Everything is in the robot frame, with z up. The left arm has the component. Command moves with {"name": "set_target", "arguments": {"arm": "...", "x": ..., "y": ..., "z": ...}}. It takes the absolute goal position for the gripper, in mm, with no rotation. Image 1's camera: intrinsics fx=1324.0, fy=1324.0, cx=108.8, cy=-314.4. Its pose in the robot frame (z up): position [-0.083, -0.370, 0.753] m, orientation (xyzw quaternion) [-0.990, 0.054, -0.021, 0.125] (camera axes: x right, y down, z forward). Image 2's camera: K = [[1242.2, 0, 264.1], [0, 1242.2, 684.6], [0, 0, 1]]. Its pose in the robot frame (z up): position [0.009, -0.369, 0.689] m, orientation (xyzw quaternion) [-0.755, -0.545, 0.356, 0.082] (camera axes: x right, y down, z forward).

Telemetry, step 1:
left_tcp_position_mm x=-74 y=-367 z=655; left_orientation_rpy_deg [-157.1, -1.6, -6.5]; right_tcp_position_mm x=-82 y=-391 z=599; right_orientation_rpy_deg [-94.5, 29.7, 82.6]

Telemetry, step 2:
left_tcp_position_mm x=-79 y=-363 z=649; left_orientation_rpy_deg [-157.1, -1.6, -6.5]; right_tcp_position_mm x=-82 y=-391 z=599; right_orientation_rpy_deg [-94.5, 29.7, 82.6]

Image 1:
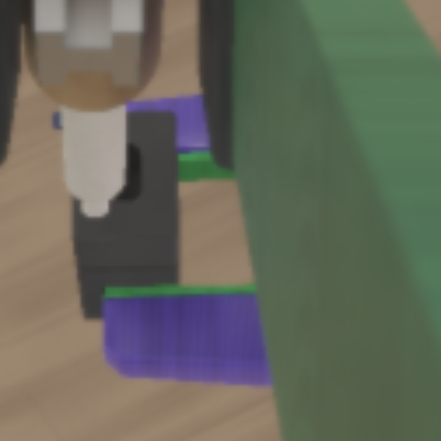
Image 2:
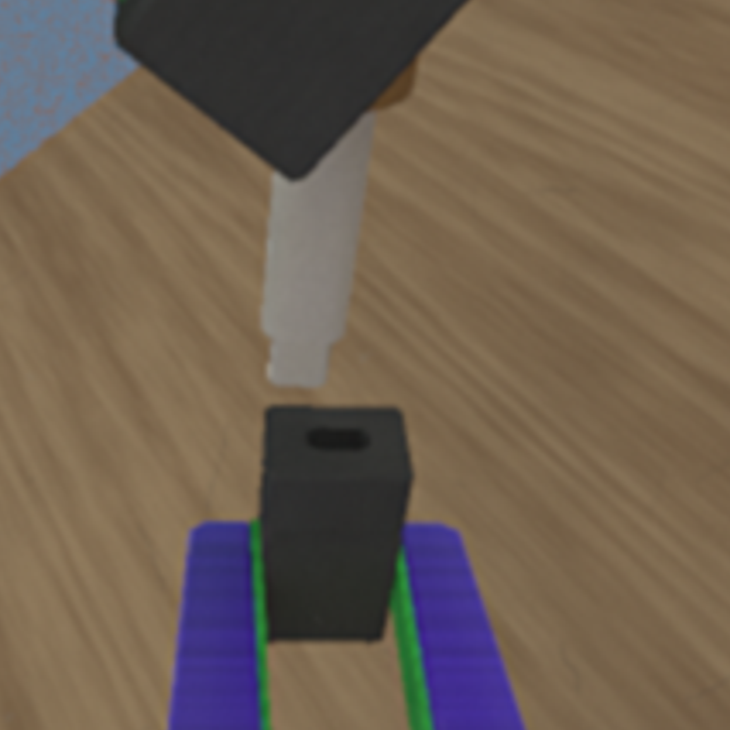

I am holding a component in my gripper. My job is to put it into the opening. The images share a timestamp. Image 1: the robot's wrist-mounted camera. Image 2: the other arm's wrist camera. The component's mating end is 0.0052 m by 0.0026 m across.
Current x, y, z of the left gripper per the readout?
x=-79 y=-363 z=649
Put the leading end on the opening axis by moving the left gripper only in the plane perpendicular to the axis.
{"name": "set_target", "arguments": {"arm": "left", "x": -76, "y": -360, "z": 647}}
